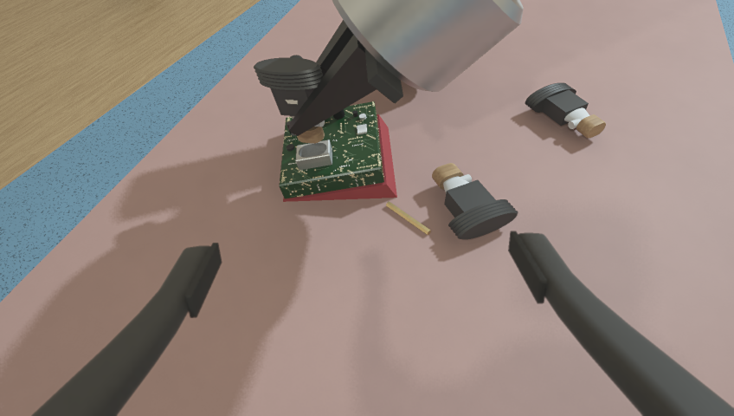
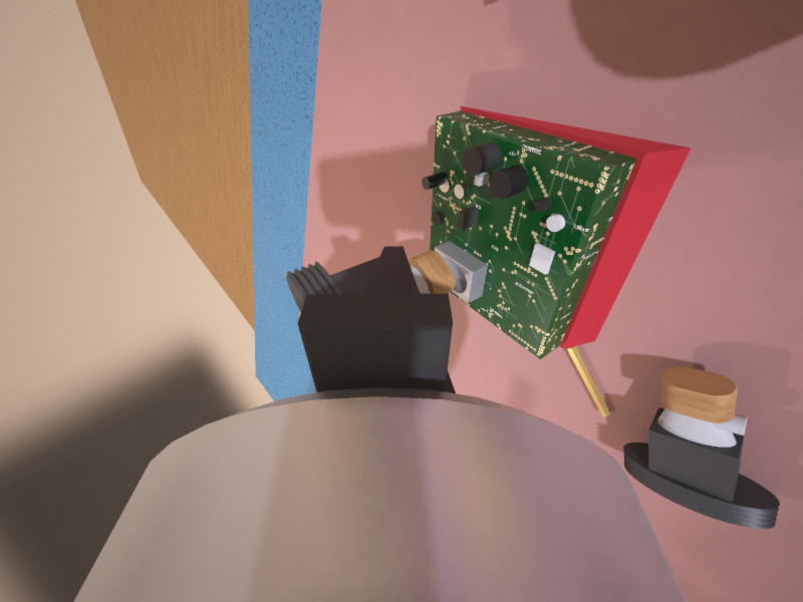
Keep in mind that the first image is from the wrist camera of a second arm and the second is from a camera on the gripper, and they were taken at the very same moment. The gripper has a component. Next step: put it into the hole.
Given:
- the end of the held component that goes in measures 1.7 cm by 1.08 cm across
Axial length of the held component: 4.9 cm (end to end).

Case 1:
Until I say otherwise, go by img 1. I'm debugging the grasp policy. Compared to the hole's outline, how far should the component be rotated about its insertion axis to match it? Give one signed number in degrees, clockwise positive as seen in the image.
-23.5°

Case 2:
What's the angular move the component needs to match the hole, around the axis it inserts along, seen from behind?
23.5 degrees counterclockwise

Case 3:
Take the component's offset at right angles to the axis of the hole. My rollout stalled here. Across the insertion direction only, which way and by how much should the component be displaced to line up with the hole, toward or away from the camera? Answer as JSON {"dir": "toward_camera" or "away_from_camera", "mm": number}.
{"dir": "toward_camera", "mm": 4.6}

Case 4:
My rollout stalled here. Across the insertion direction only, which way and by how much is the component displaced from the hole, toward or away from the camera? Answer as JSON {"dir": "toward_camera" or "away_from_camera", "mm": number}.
{"dir": "away_from_camera", "mm": 4.6}

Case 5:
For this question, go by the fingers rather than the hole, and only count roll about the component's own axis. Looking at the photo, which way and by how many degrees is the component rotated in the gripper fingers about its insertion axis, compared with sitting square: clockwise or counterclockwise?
clockwise, 23.5°
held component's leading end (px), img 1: (311, 137)
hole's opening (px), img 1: (312, 150)
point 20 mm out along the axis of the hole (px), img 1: (303, 123)
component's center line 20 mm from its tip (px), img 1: (301, 110)
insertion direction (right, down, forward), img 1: [0.18, 0.66, 0.73]
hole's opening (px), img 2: (450, 275)
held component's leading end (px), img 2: (441, 270)
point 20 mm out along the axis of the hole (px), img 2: (407, 295)
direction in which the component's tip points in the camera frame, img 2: [0.82, -0.37, 0.44]
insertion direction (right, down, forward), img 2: [0.81, -0.39, 0.44]
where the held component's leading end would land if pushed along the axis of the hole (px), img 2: (452, 265)
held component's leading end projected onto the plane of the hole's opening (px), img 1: (313, 144)

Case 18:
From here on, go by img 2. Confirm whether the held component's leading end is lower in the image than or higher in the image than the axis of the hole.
higher

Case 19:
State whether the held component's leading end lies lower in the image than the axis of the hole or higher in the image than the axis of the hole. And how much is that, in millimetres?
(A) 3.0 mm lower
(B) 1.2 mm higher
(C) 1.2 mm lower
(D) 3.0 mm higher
D
